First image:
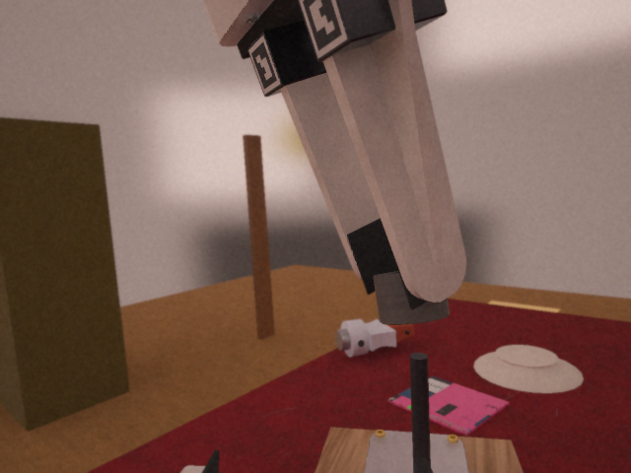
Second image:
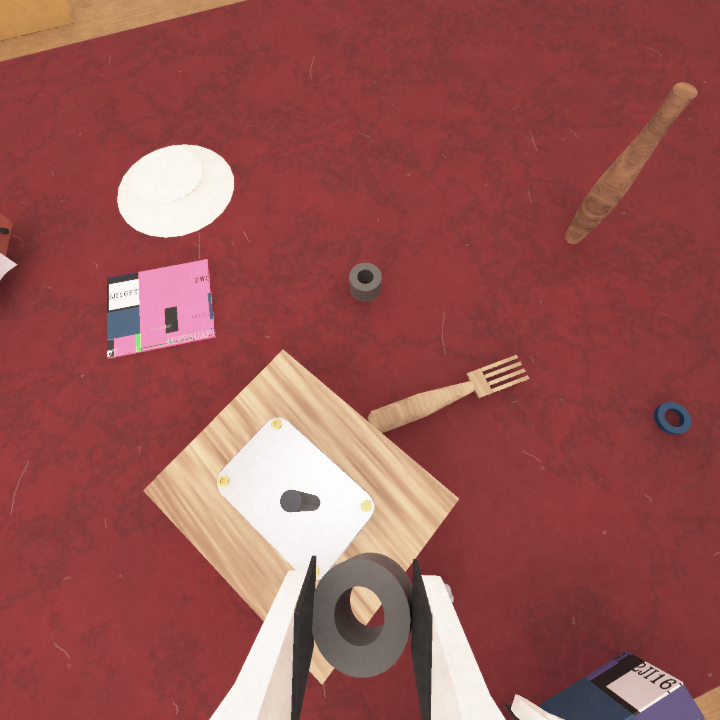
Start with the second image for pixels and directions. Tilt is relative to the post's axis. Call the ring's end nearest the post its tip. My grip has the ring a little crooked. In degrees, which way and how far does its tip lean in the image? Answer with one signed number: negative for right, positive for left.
-11.1°
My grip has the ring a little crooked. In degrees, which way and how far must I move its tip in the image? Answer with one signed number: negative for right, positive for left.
11.1°
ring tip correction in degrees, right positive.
-11.1
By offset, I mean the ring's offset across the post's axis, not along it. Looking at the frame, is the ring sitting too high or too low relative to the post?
Too low
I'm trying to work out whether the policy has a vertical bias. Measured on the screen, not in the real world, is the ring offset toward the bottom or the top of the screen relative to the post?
Bottom
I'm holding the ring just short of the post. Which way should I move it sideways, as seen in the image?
Left.
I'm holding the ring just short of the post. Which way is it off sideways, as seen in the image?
Right.
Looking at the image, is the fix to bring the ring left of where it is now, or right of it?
The fix is to bring it left.
